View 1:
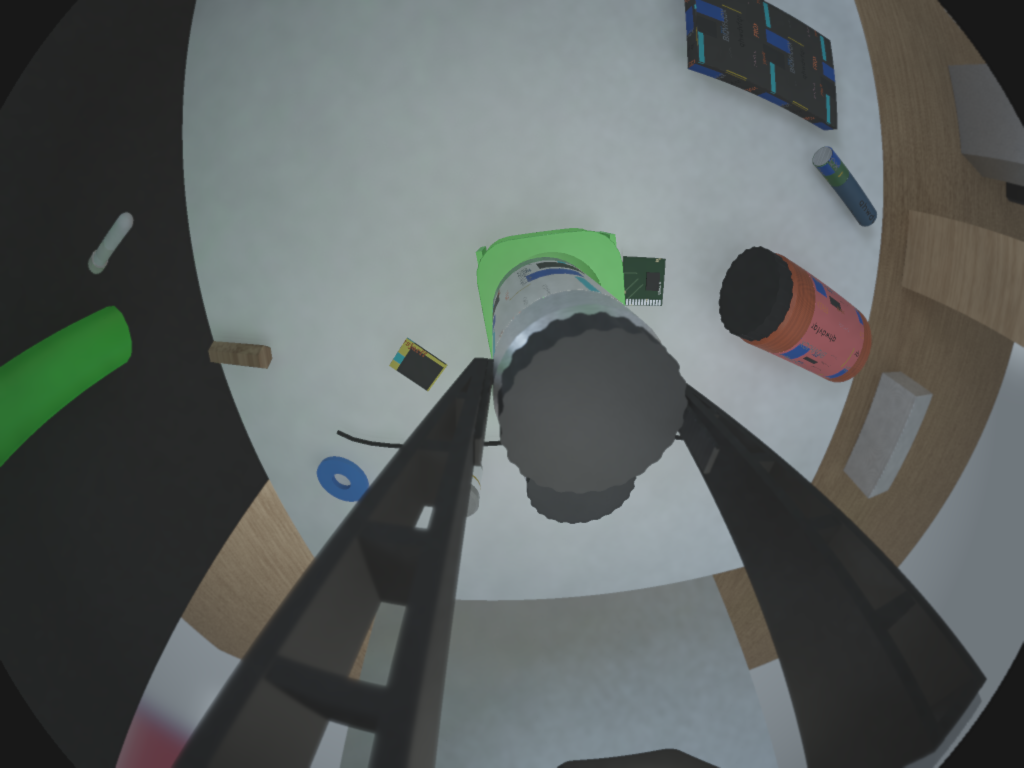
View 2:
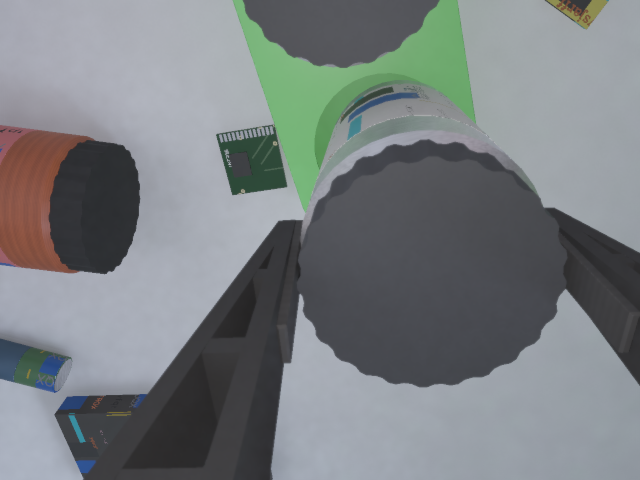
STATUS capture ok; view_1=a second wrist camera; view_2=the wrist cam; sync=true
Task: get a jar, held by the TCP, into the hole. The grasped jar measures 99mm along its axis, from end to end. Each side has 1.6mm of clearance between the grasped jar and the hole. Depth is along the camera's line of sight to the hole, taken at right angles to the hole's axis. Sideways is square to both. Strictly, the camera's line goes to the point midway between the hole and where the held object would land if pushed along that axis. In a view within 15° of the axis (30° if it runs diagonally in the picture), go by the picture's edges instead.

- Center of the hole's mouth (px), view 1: (552, 304)
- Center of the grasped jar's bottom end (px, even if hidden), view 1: (544, 307)
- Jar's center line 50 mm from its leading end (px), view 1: (563, 345)
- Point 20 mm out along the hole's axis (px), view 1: (557, 314)
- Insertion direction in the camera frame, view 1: [0.01, -0.45, 0.89]
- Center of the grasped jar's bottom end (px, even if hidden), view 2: (397, 150)
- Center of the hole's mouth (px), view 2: (382, 145)
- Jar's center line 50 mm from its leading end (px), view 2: (407, 195)
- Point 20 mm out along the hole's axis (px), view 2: (387, 160)
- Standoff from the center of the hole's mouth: 8 mm
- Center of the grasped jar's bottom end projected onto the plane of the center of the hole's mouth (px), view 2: (395, 144)
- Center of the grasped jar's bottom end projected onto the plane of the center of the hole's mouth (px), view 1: (543, 303)
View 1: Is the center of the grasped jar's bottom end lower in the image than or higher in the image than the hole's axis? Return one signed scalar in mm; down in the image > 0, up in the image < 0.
0
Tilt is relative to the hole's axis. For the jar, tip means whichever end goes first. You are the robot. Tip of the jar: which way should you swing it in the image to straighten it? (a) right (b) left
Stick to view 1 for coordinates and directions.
a
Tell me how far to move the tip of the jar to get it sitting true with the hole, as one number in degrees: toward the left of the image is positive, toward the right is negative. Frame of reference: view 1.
-3°
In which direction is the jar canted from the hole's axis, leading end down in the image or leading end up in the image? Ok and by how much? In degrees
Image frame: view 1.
Up, 1 degree
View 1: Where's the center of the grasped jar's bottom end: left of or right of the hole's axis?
Left
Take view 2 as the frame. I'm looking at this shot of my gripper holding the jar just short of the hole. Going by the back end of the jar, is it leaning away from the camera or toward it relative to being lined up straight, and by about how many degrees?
Toward the camera, 2°
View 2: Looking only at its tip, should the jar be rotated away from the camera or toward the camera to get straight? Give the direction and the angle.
Toward the camera, 2°
